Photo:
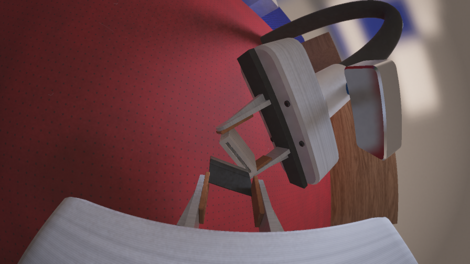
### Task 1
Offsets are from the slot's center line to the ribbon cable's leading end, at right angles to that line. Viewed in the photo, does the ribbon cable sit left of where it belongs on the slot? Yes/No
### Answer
Yes
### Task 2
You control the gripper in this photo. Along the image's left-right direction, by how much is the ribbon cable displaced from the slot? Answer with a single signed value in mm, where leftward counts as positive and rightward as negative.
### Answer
+6.4 mm
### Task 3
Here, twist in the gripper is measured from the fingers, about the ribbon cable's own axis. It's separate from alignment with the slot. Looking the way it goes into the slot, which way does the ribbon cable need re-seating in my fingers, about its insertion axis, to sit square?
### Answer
Counterclockwise
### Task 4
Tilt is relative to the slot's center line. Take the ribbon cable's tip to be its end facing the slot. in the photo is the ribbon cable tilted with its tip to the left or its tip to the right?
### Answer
left
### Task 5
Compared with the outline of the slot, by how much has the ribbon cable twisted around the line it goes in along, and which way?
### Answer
Anticlockwise, 28°.
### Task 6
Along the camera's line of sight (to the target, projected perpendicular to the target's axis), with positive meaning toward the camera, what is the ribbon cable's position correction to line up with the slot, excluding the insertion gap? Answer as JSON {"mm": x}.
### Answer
{"mm": 2.2}
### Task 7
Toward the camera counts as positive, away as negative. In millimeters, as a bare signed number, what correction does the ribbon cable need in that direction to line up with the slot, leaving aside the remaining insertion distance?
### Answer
2.2
